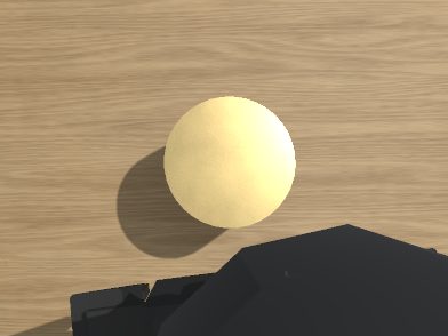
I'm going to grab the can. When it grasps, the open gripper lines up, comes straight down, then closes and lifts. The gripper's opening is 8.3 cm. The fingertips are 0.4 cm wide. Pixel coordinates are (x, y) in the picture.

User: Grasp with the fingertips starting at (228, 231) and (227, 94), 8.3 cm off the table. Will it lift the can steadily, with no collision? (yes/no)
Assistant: yes
